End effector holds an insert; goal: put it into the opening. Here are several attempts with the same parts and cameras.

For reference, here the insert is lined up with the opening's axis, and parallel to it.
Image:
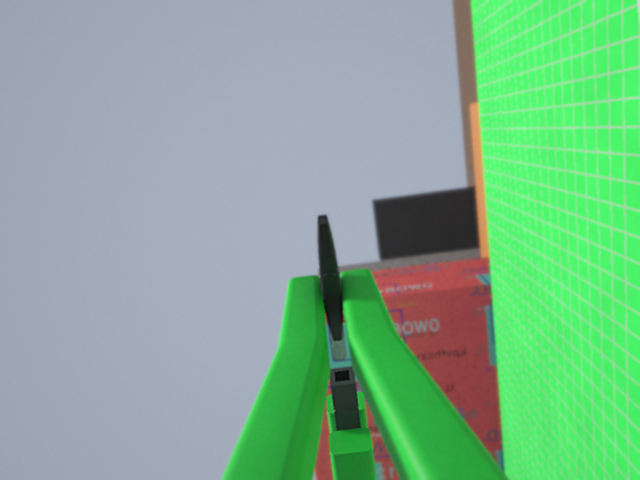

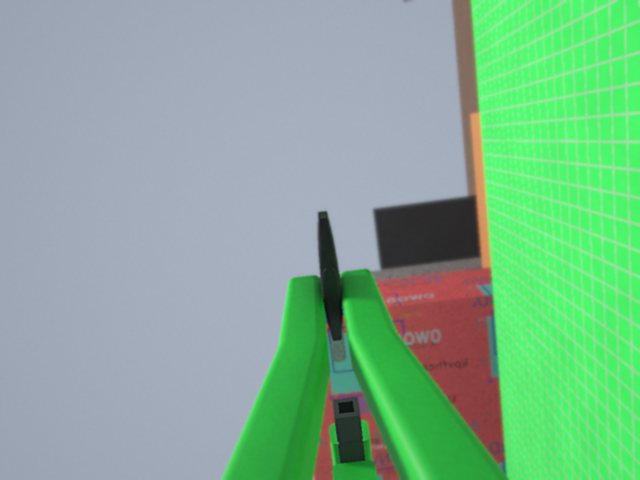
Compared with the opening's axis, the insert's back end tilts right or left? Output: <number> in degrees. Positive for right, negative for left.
+0.4
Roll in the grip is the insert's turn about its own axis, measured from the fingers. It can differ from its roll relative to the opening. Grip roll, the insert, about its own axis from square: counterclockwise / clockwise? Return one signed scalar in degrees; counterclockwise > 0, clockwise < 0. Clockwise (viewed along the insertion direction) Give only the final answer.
0.0
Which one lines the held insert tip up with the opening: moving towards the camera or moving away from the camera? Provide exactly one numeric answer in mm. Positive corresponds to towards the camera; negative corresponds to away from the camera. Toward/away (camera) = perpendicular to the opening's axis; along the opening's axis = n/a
+5.2
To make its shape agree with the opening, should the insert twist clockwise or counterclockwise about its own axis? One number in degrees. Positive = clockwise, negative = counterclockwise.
0.0
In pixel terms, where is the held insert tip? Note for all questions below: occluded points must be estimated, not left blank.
(339, 359)
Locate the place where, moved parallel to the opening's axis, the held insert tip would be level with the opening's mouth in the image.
(343, 393)

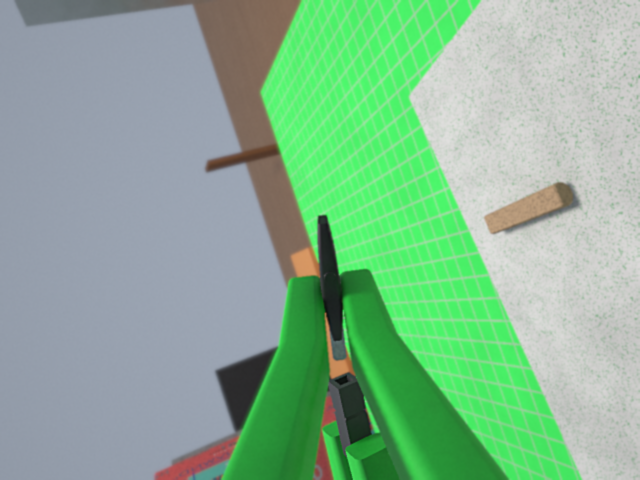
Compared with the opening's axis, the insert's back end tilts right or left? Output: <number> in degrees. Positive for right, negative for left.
+4.1
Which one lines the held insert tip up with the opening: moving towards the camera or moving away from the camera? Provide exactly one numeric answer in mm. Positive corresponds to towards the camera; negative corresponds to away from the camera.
-2.1
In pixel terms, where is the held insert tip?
(339, 357)
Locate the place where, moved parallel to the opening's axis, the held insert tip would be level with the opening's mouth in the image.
(345, 383)

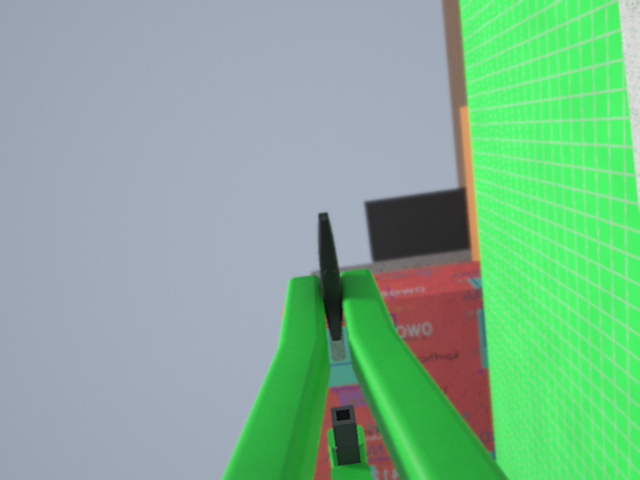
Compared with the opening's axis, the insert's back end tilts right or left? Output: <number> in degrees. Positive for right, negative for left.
+0.8
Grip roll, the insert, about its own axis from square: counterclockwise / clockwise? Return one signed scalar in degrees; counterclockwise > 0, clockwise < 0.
0.0
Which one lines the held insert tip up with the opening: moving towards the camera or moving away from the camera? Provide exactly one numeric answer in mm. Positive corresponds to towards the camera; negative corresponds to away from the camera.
-2.0
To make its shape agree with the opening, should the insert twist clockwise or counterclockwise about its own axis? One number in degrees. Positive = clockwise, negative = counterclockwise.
-1.0
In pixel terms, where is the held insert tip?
(338, 358)
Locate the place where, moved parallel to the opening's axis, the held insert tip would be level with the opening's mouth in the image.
(346, 419)
